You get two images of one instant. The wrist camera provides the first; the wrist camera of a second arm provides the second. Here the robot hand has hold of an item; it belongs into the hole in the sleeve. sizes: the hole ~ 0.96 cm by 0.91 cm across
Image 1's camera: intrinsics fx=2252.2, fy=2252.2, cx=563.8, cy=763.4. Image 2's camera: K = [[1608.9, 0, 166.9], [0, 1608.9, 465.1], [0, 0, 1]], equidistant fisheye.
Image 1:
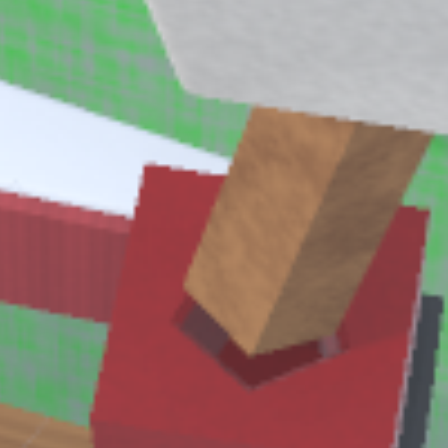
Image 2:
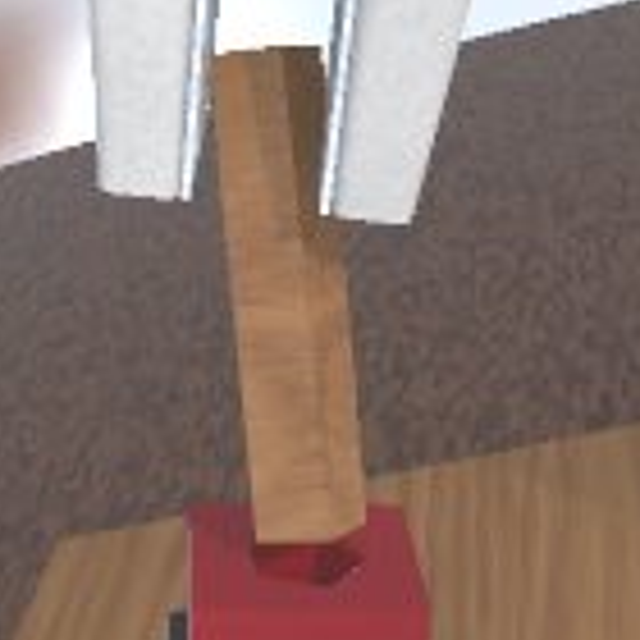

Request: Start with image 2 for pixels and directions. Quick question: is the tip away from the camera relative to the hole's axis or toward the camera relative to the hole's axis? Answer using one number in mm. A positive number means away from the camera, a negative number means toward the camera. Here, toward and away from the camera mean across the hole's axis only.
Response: -0.1
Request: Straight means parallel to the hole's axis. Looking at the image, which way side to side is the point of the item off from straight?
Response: Right
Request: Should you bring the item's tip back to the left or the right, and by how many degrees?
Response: The left, 7.8°
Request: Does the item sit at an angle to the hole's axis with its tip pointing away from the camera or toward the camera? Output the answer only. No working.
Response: Toward
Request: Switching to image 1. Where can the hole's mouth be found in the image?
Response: (264, 311)
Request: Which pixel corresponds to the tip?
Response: (262, 291)
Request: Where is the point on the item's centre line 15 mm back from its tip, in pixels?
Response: (334, 128)
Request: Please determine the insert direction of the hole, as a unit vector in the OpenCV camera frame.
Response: [-0.12, 0.36, 0.93]
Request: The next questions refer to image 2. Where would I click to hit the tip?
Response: (305, 529)
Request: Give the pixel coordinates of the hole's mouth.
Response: (303, 553)
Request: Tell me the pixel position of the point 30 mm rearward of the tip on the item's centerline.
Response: (268, 149)
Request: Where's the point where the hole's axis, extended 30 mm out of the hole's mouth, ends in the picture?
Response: (318, 190)
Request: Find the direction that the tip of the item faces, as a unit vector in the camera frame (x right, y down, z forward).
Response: [0.11, 0.98, 0.19]
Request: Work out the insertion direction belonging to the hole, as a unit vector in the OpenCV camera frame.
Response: [0.00, 0.90, 0.43]
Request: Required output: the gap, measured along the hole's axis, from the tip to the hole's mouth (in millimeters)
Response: 2.3 mm
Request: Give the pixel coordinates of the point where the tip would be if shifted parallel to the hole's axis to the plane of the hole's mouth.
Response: (304, 554)
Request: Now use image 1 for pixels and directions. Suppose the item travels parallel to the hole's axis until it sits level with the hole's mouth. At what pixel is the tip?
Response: (263, 312)
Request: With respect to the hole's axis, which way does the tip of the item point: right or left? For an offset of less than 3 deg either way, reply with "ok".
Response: Left
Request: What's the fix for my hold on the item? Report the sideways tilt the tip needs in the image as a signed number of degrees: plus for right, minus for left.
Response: 15.3°
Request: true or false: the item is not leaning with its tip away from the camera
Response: true
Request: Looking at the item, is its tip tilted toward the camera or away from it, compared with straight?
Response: toward
